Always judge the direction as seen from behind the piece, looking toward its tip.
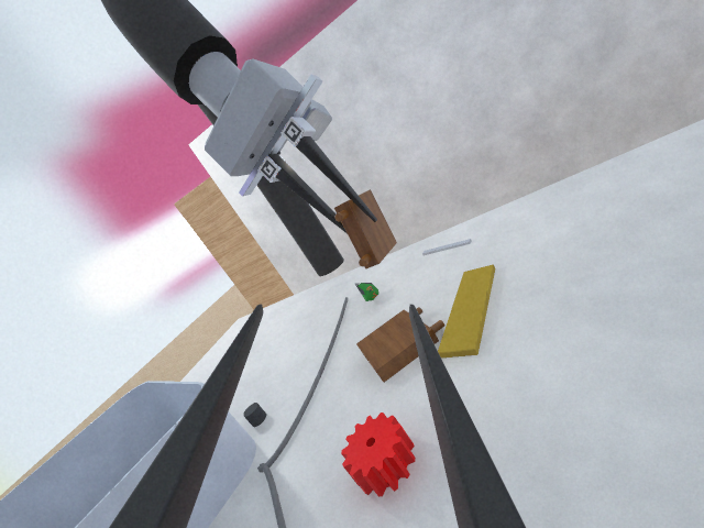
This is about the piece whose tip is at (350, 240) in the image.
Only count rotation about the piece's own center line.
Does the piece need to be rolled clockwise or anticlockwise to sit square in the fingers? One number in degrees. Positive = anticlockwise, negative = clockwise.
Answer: -19.8
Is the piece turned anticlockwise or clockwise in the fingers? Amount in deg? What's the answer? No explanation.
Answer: 19.8° anticlockwise
